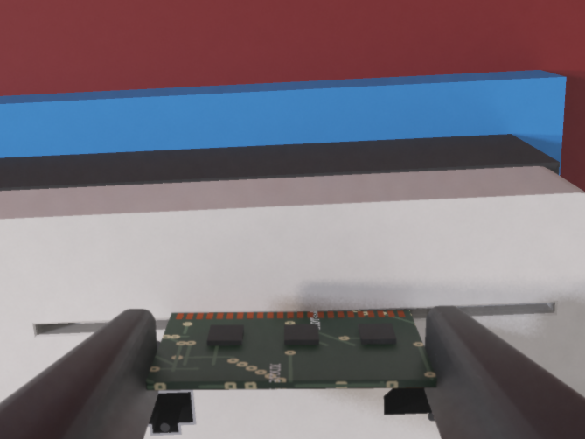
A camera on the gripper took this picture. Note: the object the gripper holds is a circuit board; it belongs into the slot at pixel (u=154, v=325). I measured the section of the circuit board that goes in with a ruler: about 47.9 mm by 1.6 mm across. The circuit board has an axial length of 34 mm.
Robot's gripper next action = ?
Shift the circuit board 26.5 mm left and 8.1 mm to the far side. Then guide it straight in.
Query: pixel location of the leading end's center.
(290, 315)
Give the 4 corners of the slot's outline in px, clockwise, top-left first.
(34, 324), (273, 314), (274, 325), (36, 335)
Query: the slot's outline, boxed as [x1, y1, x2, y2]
[34, 314, 274, 335]
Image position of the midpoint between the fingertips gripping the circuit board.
(290, 349)
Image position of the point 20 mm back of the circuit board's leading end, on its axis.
(290, 353)
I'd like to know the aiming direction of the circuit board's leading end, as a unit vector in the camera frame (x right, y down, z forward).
[0.01, -0.35, 0.94]
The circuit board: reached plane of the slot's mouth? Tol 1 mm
yes
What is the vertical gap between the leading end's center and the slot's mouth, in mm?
0.2
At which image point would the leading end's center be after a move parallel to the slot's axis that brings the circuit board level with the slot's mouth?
(290, 314)
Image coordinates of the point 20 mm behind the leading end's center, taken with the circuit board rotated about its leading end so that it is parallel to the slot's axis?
(290, 353)
